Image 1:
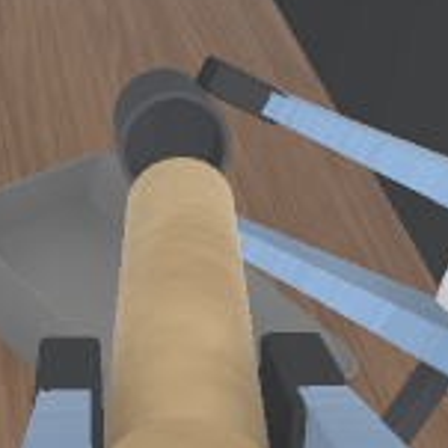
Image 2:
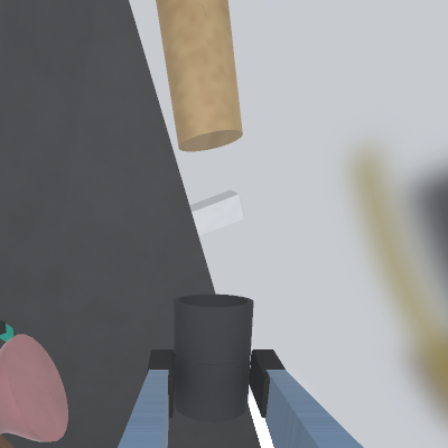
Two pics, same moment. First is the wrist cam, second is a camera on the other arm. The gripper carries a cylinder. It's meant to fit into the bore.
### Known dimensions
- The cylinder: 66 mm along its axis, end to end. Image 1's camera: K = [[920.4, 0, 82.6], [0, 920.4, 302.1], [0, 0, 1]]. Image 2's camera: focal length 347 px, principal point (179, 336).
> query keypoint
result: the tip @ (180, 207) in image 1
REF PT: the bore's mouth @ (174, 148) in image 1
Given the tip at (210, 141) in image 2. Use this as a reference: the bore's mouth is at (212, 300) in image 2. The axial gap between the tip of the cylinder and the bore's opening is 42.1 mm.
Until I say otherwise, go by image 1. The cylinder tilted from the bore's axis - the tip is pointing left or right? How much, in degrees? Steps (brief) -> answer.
Tip at (180, 207)
50 mm back along its center line: (183, 388)
If it were straight, that would be at (223, 332)
The difference has a component of 35.8 px left
At about 8.87 px/mm, that's 35.8 / 8.87 = 4.0 mm
Its back end leans asin(4.0 / 50) = 5° that way, so its tip points right
Final answer: right, 5°
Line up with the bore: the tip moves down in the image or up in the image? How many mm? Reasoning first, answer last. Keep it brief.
Tip at (180, 207), bore at (174, 148)
Gap along the axis ≈ 42.1 mm
Pushed straight in, it lands at (160, 150)
Its miss has a component of 1.6 px down in the image
Scale that way ≈ 4.86 px/mm
Offset = 1.6 / 4.86 = 0.3 mm
Final answer: up, 0.3 mm
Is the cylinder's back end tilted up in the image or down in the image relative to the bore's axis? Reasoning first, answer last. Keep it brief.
Tip at (180, 207)
50 mm back along its center line: (183, 388)
If it were straight, that would be at (223, 332)
The difference has a component of 59.4 px down in the image
At about 8.03 px/mm, that's 59.4 / 8.03 = 7.4 mm
Its back end leans asin(7.4 / 50) = 9° that way, so its tip points up in the image
Final answer: down
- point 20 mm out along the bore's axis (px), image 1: (184, 172)
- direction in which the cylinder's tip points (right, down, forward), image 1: [0.08, -0.50, 0.86]
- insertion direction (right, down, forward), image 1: [0.00, -0.37, 0.93]
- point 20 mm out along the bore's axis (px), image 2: (214, 228)
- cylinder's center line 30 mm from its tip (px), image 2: (192, 6)
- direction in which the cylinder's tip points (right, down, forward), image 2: [0.17, 0.95, 0.26]
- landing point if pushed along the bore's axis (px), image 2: (206, 298)
